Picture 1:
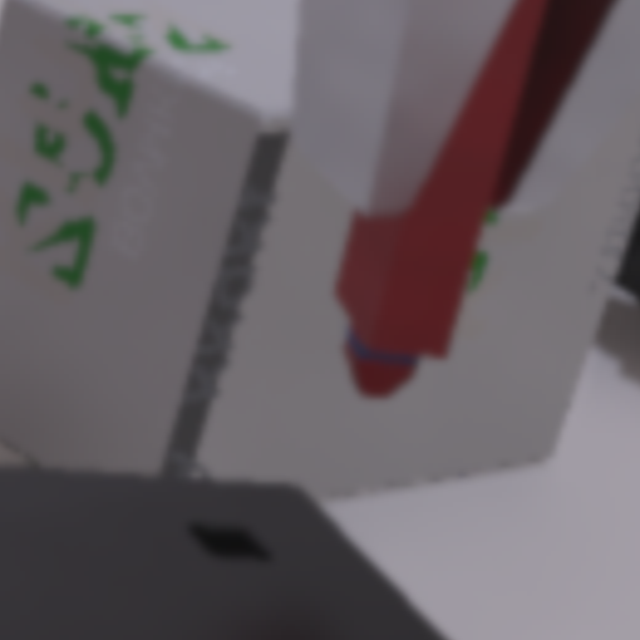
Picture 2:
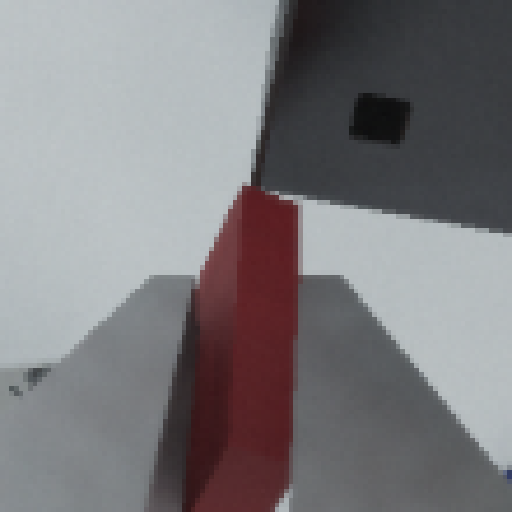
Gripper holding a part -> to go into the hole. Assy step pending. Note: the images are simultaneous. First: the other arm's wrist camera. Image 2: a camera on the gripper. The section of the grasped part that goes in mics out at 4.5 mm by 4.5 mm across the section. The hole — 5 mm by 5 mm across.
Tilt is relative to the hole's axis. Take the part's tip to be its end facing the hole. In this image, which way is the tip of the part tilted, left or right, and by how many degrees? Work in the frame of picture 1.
Right, 2 degrees

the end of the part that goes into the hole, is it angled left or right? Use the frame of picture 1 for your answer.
right

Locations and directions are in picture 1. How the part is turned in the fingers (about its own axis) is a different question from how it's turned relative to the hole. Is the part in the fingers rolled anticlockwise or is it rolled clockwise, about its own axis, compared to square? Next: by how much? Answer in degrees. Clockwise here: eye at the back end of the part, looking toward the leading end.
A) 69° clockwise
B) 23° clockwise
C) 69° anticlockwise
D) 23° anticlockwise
B

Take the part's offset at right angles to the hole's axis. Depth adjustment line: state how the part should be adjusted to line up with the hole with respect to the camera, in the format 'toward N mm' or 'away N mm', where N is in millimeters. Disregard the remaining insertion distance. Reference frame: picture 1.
toward 11 mm

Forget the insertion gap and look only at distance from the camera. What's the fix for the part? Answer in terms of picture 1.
Move it toward the camera.

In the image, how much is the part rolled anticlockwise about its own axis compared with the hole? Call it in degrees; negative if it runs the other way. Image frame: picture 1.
-12

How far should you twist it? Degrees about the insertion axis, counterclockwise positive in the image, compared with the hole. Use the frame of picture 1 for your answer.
+12
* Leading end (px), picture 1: (370, 392)
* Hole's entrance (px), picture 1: (230, 541)
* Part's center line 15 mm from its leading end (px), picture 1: (423, 194)
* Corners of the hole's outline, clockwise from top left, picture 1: (184, 523), (248, 527), (277, 559), (212, 555)
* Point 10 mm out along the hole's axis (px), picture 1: (269, 411)
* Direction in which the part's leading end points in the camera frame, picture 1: [-0.12, 0.87, 0.47]
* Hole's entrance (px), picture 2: (380, 120)
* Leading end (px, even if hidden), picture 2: (251, 205)
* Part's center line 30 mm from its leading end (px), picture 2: (241, 427)
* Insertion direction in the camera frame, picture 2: [0.03, -0.48, 0.88]
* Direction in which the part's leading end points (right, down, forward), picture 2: [-0.02, -0.48, 0.87]
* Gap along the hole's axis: 9 mm
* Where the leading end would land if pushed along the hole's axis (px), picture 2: (258, 151)
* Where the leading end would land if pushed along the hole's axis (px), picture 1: (333, 510)

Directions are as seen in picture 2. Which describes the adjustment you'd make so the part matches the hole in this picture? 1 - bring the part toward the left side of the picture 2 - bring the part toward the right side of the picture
2
